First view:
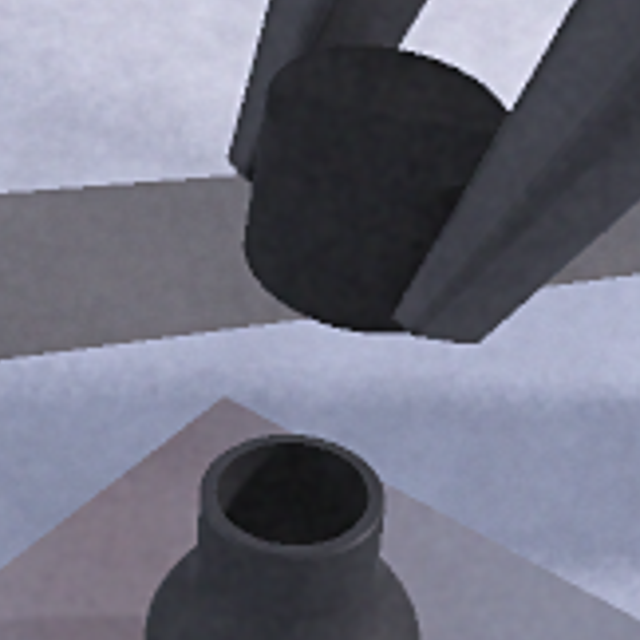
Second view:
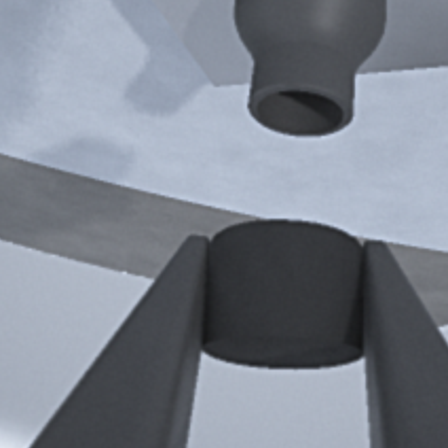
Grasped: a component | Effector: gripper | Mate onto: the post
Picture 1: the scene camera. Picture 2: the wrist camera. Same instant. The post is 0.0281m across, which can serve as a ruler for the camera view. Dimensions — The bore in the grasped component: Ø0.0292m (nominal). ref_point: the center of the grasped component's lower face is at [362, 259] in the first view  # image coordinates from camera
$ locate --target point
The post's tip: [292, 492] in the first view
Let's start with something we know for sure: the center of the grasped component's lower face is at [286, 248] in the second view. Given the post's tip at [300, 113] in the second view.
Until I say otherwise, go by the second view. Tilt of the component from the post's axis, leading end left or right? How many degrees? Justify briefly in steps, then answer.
Leading end at [286, 248]
20 mm back along its center line: [283, 335]
If it were straight, that would be at [277, 336]
The difference has a component of 5.3 px right
At about 4.74 px/mm, that's 5.3 / 4.74 = 1.1 mm
Its back end leans asin(1.1 / 20) = 3° that way, so its leading end points left
Answer: 3° left
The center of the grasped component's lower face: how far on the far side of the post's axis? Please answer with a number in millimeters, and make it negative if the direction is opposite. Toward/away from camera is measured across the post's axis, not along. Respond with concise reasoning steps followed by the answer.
The second view: leading end at [286, 248], post at [300, 113]
The first view: leading end at [362, 259], post at [292, 492]
Let g be the gap along the axis, d the offset away from the second view's camera, and s the offset to the right in the second view
s ≈ -0.2 mm
In the second view it looks 30.3 mm out along the axis: 0.87 g + 0.49 d = 30.3
In the first view it looks 7.6 mm across the axis (right is positive): -0.81 d + 0.58 s = 7.6
Solving: g = 40.2 mm, d = -9.5 mm
Answer: -9.5
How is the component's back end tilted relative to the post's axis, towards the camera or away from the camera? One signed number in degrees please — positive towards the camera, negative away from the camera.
4
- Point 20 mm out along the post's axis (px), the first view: [299, 390]
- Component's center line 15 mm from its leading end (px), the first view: [379, 171]
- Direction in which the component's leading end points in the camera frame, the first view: [-0.17, 0.72, 0.67]
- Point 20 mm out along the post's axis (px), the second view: [293, 183]
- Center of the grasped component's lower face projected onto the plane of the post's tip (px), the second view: [301, 95]
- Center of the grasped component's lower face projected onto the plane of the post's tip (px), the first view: [343, 471]
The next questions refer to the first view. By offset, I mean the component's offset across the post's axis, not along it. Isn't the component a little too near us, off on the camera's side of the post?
No
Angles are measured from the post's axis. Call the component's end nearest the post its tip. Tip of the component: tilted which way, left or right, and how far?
5° to the left
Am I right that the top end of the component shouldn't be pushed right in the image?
Yes
